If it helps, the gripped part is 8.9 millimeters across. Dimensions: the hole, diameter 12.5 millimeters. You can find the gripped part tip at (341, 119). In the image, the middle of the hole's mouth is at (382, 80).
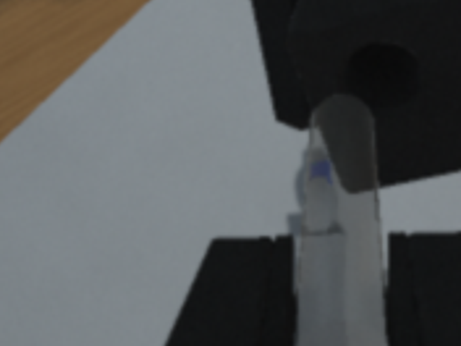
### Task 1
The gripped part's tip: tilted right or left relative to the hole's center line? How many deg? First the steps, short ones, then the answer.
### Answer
Tip at (341, 119)
30 mm back along its center line: (340, 306)
If it were straight, that would be at (316, 327)
The difference has a component of 22.5 px right
At about 10.39 px/mm, that's 22.5 / 10.39 = 2.2 mm
Its back end leans asin(2.2 / 30) = 4° that way, so its tip points left
So: 4 degrees left

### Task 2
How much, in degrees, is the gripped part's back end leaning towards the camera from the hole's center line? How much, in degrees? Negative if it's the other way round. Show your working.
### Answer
If it were straight, the gripped part would be seen about 40° from end-on
It's seen about 34° from end-on
Its back end leans 40 - 34 = 6° towards the camera, so its tip points away from the camera
So: +6

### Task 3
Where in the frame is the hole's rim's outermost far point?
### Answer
(379, 112)

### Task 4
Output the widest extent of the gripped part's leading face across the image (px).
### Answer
56

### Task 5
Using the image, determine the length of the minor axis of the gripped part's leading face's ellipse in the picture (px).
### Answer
49

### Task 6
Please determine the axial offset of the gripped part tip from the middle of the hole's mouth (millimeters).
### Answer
9.4

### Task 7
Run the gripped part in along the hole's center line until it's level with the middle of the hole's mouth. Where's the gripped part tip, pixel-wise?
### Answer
(346, 79)
